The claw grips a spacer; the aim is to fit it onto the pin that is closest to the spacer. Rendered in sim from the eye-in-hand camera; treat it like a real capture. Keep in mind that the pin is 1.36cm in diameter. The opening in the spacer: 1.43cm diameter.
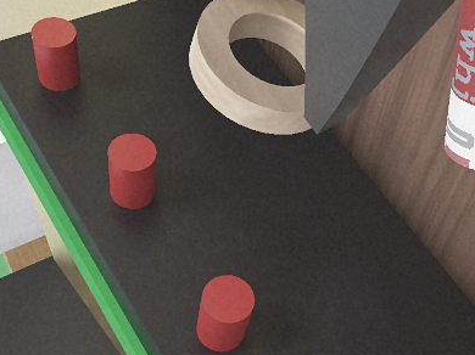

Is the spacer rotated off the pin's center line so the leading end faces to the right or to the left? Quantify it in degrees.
10° left
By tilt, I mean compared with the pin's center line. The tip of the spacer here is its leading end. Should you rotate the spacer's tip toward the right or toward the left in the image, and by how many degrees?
Toward the right, 10°
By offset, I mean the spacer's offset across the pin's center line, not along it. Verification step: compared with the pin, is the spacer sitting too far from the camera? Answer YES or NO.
NO
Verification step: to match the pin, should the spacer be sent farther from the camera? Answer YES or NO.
YES
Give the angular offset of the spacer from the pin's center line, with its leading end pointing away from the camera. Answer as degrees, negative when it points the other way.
0
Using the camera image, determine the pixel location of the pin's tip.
(228, 298)
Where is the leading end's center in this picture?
(263, 72)
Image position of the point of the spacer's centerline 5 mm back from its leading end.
(274, 50)
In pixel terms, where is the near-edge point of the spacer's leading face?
(250, 130)
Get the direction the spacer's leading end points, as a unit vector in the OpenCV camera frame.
[-0.31, 0.48, 0.82]
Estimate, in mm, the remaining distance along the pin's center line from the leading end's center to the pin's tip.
83.1 mm
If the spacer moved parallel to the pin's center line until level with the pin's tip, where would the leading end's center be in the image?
(214, 304)
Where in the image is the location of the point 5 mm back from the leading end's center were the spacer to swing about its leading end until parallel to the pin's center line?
(269, 48)
